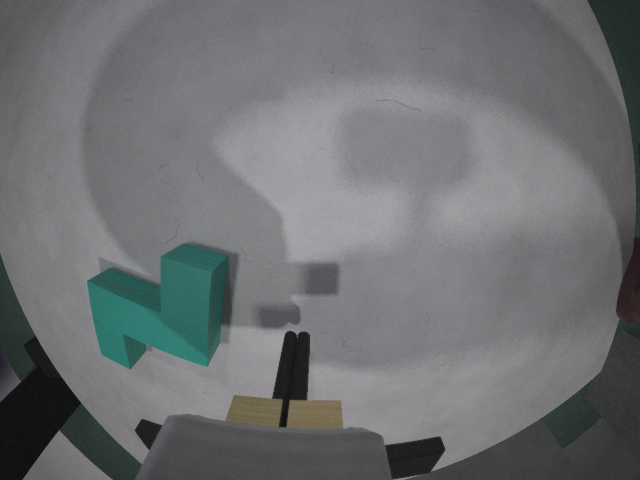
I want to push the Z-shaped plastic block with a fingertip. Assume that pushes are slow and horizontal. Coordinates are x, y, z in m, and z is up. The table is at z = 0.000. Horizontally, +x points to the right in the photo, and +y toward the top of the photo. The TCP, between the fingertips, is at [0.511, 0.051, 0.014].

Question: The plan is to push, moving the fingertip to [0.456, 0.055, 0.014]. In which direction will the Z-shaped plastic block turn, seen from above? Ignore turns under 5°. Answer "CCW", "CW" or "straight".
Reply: straight
